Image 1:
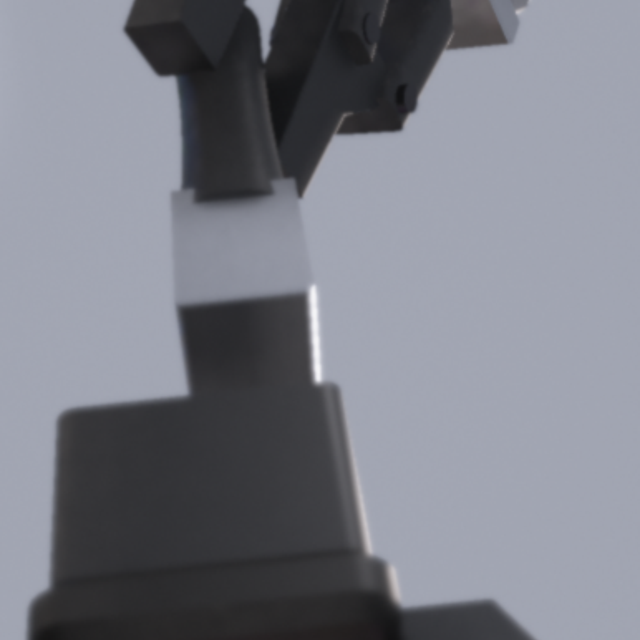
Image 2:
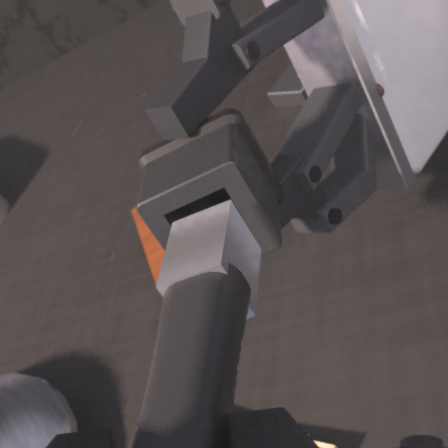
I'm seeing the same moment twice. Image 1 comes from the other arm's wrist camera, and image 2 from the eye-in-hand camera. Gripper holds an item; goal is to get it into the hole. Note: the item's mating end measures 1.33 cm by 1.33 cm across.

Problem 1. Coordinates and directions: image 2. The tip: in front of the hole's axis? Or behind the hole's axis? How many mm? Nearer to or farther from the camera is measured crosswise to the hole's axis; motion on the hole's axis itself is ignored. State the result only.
6.7 mm in front

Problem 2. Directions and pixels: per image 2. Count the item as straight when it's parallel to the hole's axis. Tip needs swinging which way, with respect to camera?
Away from the camera.

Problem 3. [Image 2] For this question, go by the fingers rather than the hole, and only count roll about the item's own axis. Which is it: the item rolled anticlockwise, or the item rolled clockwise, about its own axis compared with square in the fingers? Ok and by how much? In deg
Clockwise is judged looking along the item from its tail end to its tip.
24 deg anticlockwise

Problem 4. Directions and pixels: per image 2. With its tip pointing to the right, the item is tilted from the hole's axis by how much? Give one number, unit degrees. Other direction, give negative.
5

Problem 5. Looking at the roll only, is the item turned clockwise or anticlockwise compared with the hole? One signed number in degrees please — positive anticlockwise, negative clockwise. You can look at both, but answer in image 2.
0
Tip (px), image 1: (250, 350)
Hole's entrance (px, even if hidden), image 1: (211, 483)
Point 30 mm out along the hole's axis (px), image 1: (196, 275)
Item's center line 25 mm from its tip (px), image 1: (235, 214)
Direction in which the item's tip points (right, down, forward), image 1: [0.06, 0.63, -0.77]
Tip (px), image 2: (217, 233)
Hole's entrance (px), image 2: (209, 227)
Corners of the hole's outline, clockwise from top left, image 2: (163, 215), (224, 187), (255, 238), (196, 263)
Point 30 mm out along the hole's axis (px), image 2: (206, 315)
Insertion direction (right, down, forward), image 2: [0.05, -0.60, 0.79]
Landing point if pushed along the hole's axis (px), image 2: (218, 201)
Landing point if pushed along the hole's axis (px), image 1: (260, 444)

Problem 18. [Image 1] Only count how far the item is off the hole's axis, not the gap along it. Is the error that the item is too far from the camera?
No

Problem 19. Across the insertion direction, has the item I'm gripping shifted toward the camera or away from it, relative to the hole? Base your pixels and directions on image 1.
It has shifted toward the camera.
